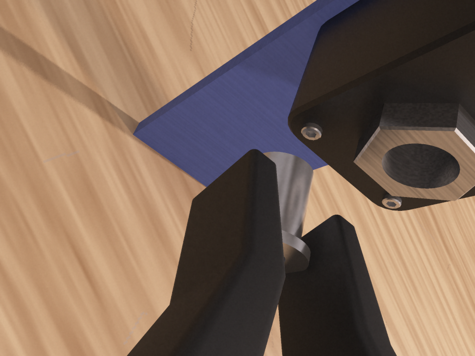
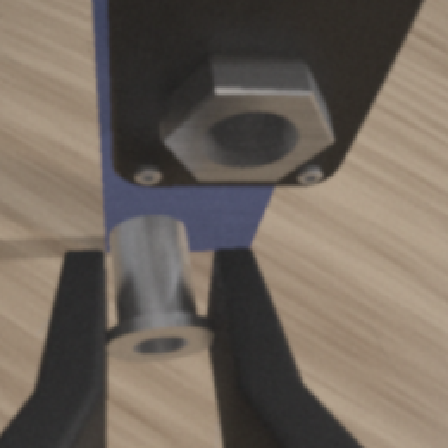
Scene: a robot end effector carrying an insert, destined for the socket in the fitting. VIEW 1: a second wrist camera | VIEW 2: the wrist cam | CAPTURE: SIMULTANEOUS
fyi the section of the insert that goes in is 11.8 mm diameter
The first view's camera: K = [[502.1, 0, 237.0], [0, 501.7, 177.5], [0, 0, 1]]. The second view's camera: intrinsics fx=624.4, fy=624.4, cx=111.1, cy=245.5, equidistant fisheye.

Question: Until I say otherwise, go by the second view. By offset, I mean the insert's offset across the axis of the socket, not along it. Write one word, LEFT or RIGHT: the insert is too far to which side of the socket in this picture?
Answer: LEFT

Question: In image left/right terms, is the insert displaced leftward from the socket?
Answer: Yes

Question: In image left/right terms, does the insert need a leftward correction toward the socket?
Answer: No

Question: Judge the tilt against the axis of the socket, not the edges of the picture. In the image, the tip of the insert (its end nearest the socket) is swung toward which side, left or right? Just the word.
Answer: left

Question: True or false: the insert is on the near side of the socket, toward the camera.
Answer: False
